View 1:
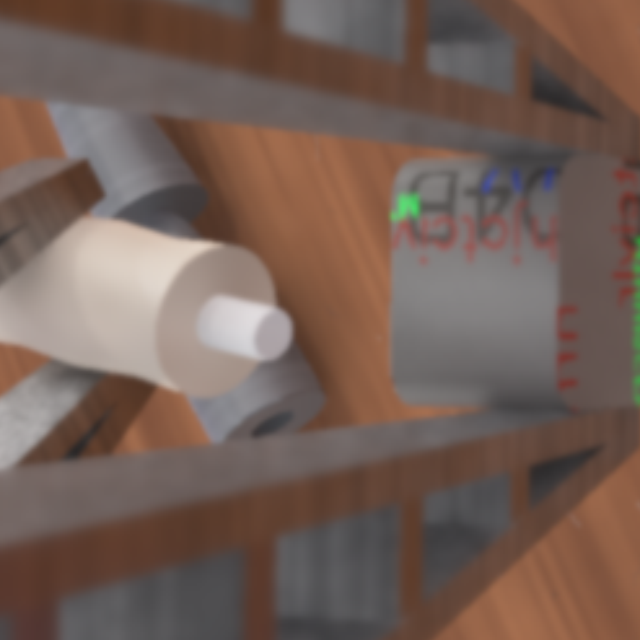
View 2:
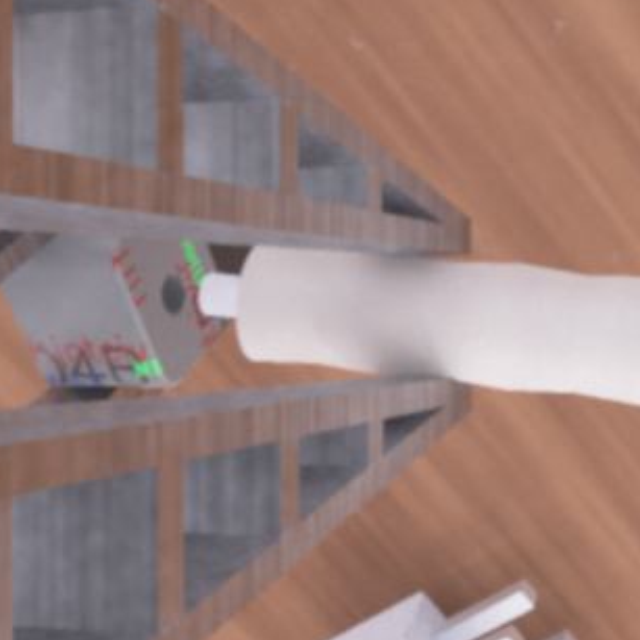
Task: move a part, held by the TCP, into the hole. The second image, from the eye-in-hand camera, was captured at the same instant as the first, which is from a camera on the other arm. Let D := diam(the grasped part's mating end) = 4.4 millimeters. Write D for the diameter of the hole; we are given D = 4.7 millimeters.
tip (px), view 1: [273, 334]
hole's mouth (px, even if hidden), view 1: [443, 272]
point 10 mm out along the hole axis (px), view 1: [346, 272]
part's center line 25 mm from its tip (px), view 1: [60, 283]
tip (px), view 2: [208, 293]
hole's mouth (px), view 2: [175, 293]
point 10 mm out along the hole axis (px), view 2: [252, 292]
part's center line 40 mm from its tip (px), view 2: [575, 333]
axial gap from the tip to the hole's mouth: 11 mm
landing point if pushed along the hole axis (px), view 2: [122, 294]
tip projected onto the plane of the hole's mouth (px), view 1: [380, 336]
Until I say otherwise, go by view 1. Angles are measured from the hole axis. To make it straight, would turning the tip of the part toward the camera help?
No
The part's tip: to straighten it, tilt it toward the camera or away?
Away, by 3°.
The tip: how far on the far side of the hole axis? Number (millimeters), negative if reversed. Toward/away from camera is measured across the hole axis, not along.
-8
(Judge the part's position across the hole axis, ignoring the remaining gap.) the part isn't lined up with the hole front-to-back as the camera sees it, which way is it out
forward, toward the camera
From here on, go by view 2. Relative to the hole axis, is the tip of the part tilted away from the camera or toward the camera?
toward
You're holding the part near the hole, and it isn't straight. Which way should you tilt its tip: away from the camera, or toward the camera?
away
